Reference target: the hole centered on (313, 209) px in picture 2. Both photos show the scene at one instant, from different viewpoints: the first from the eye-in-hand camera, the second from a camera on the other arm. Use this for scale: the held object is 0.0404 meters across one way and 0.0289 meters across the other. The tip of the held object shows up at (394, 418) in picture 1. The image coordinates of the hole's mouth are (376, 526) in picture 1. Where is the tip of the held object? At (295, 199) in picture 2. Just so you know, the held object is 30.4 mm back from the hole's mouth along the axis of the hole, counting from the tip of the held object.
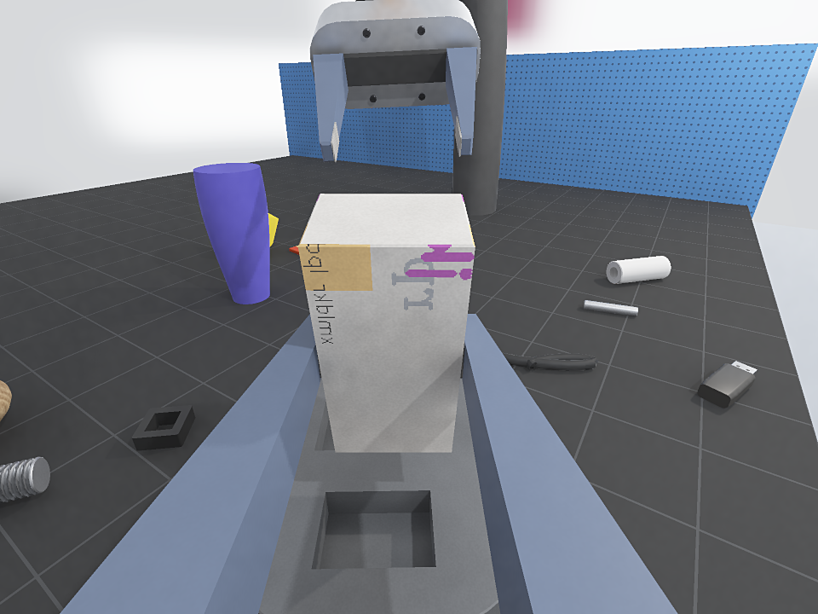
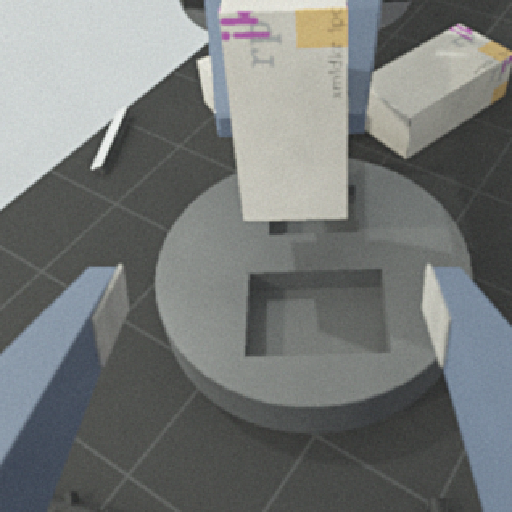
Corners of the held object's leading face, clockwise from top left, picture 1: (346, 389), (444, 389), (450, 452), (337, 451)
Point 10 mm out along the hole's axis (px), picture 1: (375, 507)
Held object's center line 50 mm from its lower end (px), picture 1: (391, 315)
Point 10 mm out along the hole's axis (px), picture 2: (312, 194)
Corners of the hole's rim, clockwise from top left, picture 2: (269, 188), (355, 185), (359, 232), (268, 235)
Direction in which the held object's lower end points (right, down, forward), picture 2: [0.04, 0.77, 0.64]
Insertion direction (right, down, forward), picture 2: [0.04, 0.63, 0.77]
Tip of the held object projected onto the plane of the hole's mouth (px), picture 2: (299, 246)
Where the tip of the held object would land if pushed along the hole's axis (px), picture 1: (395, 475)
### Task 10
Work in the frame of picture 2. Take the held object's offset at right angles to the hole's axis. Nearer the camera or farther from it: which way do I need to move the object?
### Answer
Farther from it.
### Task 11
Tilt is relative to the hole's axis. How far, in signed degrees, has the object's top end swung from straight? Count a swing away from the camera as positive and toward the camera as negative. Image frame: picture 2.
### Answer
+11°
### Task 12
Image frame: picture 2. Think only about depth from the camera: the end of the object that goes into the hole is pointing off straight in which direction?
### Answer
Toward the camera
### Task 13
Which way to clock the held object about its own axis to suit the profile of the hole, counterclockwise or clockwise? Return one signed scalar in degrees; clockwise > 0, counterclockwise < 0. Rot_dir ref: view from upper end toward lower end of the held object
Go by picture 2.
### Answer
-1
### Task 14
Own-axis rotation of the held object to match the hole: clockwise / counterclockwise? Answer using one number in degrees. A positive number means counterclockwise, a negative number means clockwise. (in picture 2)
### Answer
1
